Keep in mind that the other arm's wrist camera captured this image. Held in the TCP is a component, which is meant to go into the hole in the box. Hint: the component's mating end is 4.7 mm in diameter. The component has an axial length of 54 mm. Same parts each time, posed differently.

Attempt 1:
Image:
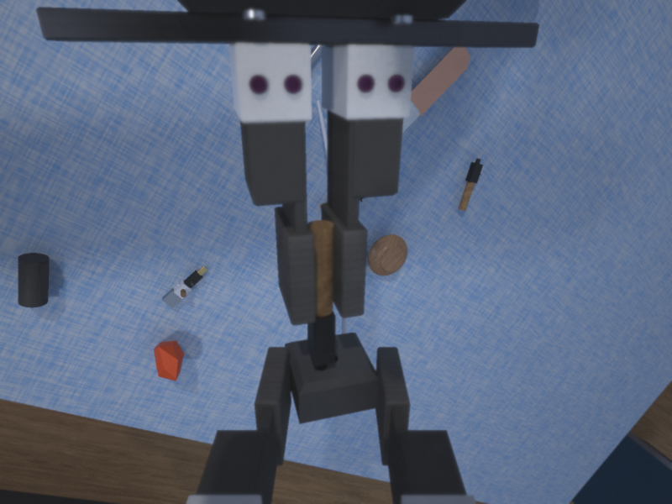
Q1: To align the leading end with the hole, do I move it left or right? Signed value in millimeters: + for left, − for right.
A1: -3.6
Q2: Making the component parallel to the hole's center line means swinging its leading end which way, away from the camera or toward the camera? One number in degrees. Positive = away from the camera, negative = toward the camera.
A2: 1
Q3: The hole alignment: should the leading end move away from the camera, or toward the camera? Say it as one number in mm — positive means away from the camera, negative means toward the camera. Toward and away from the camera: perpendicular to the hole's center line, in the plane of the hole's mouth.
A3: 4.7
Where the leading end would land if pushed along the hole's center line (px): [321, 367]
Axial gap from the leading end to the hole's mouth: 0.2 mm

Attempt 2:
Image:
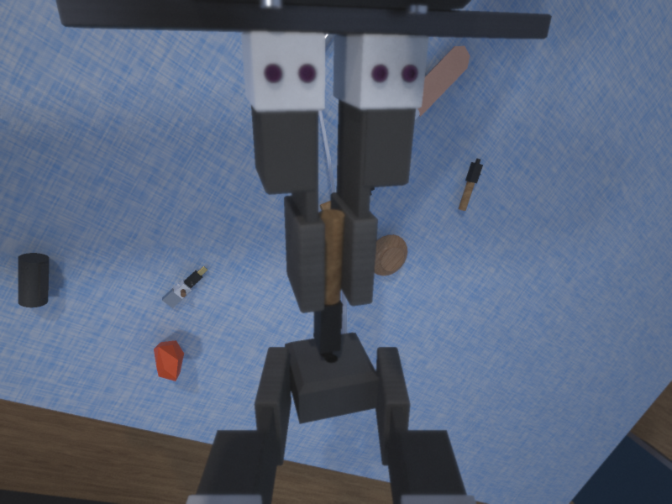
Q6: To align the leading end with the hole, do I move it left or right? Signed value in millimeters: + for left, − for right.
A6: -1.9
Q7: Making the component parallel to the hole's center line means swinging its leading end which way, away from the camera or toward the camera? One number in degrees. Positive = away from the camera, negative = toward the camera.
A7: 0
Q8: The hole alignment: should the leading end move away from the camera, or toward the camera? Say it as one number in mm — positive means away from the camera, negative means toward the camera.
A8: 0.6
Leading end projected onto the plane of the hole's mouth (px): [326, 359]
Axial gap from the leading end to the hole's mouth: 2.7 mm

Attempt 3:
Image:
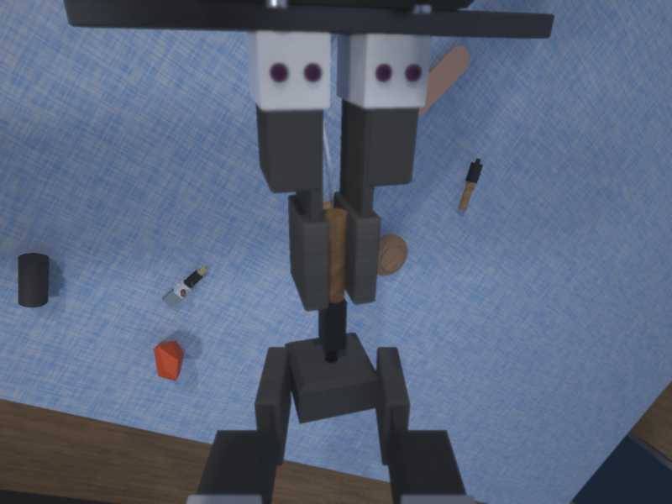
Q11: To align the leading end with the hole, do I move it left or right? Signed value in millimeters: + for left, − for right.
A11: 0.0
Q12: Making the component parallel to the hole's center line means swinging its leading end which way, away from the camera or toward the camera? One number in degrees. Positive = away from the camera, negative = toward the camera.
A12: 0
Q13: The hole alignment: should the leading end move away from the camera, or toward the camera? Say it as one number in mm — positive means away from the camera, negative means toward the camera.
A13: 0.0
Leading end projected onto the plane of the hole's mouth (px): [331, 358]
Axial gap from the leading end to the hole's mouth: 2.8 mm

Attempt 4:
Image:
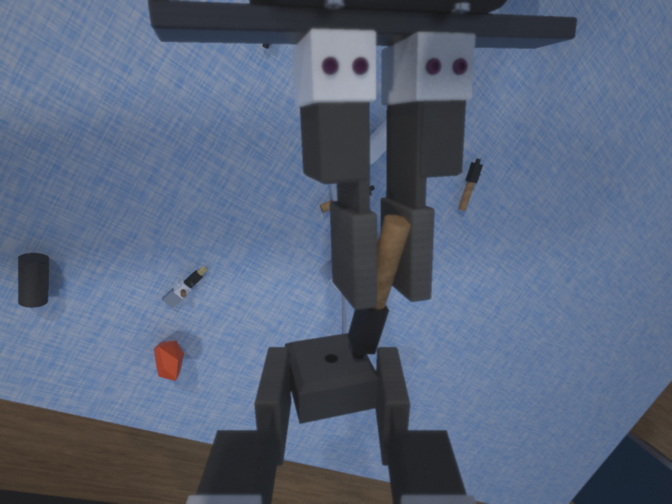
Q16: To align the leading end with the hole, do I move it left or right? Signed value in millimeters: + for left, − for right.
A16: 9.7
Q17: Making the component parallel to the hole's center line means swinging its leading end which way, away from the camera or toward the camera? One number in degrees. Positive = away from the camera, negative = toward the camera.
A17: -2
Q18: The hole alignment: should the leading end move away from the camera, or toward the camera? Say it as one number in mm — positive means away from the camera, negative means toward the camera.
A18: 0.8
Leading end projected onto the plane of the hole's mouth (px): [357, 361]
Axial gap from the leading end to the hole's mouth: 2.9 mm
